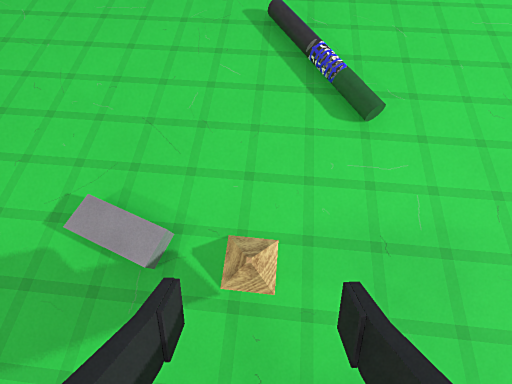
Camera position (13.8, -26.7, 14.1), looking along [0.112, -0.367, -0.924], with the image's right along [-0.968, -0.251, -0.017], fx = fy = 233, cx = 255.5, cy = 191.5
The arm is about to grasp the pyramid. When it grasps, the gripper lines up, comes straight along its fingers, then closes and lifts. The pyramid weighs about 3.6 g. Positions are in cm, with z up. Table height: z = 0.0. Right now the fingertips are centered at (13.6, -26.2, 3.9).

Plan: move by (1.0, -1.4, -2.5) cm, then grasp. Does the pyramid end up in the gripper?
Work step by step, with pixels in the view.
Open fingertips: (188, 264) and (307, 267)
Their height above the table: 1.4 cm
Way in: clear.
The fingers overlap it by 0.2 cm from their tips.
They meet a corner or a slope.
That's too steep for friction to hold.
Answer: No.

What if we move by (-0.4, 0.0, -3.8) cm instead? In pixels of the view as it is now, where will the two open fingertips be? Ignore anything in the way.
(211, 299) and (325, 302)

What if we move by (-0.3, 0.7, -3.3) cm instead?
(202, 315) and (323, 318)
